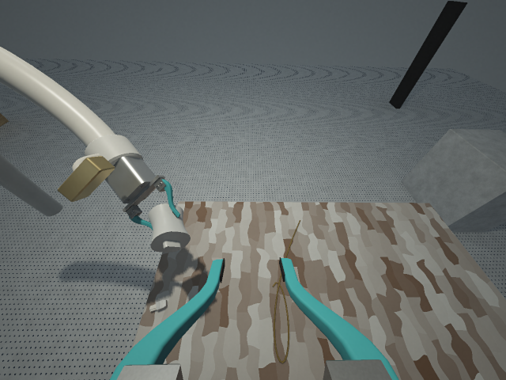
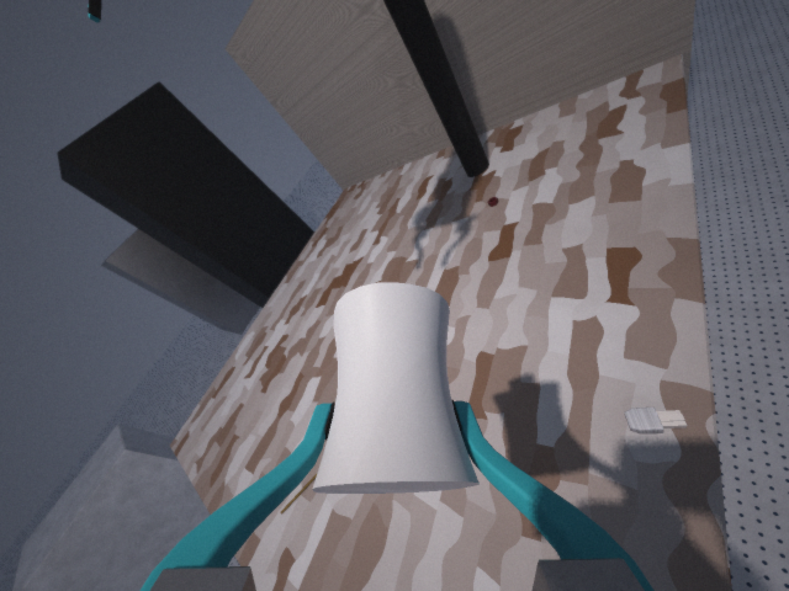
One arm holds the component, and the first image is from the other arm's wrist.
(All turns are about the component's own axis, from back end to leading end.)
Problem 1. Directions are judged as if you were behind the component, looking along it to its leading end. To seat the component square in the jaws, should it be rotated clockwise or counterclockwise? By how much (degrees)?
11° counterclockwise

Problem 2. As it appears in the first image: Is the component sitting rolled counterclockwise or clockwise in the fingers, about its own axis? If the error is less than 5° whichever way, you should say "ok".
counterclockwise

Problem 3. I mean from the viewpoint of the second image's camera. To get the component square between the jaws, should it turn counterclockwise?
yes
